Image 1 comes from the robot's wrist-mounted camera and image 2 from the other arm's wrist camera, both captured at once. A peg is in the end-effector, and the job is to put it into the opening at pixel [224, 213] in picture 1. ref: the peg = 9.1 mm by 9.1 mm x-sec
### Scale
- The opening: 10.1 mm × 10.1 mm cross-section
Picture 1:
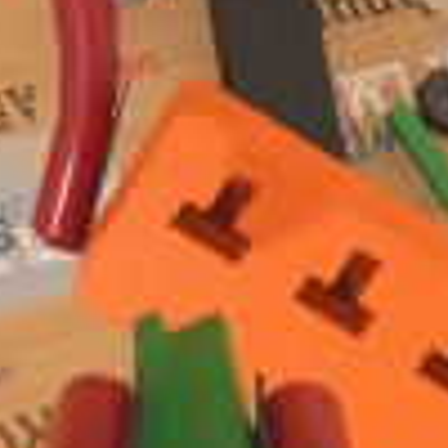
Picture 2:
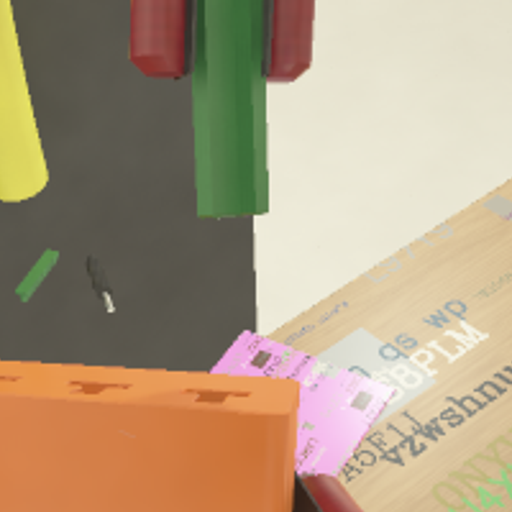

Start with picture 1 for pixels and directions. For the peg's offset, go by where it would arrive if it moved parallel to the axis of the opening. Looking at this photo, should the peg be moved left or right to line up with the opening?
It should be moved right.
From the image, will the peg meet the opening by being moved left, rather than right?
No
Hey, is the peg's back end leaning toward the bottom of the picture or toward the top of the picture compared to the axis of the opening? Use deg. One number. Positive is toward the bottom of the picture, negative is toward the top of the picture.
2.4
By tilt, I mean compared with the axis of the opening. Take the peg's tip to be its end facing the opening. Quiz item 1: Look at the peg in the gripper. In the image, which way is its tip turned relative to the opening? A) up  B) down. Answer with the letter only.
A
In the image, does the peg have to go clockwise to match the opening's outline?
No.
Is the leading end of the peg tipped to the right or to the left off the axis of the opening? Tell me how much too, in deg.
4.0° left
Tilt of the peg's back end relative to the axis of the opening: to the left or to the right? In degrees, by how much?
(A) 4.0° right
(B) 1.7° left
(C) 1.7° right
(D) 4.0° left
A
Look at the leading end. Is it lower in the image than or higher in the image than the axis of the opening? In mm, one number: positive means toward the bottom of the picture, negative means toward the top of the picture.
7.6
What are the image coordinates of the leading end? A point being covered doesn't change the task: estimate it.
[187, 336]
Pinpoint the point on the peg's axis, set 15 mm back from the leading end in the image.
[194, 389]
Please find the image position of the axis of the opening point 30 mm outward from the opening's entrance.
[225, 280]
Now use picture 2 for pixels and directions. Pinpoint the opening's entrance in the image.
[212, 395]
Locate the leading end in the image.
[226, 217]
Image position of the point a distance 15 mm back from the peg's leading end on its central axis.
[222, 114]
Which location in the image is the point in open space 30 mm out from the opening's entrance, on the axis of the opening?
[221, 187]
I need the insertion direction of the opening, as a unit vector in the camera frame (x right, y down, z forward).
[-0.01, 0.98, 0.20]
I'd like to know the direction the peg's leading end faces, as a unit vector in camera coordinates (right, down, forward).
[0.07, 0.98, 0.17]
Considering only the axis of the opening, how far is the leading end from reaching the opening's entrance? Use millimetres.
26.1 mm
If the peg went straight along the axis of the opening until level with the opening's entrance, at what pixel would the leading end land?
[218, 385]
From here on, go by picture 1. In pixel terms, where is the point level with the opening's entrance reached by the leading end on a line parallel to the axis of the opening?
[191, 271]
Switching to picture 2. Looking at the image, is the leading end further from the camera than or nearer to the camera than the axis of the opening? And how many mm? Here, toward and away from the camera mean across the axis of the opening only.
8.7 mm further
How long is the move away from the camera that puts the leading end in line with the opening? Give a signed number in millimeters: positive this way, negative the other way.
-8.7
